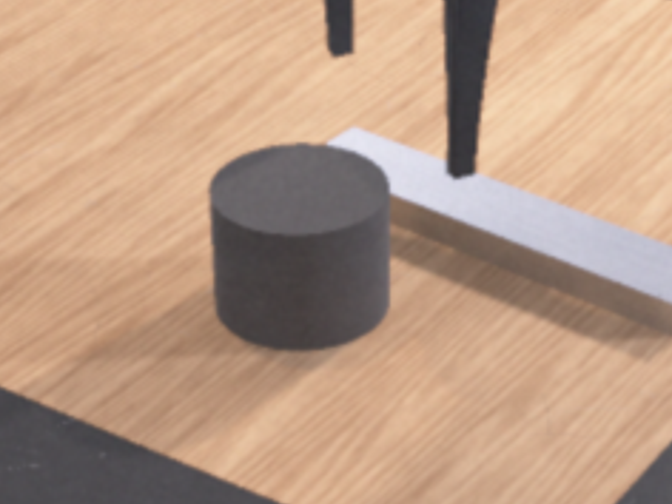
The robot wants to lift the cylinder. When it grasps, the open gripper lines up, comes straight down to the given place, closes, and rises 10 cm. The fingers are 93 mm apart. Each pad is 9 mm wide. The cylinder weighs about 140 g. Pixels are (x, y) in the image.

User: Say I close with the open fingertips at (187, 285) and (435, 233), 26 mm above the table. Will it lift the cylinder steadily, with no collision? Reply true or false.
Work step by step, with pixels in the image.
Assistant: Way in: clear.
The fingers overlap it by 22 mm from their tips.
Width at the pads: 60 mm
Once gripped, the pads press on it about 15° from head-on.
Weight: about 140 g
Center of mass: (300, 245), 13 mm horizontally from the middle of where it's gripped
The pads can hold that.
Answer: true
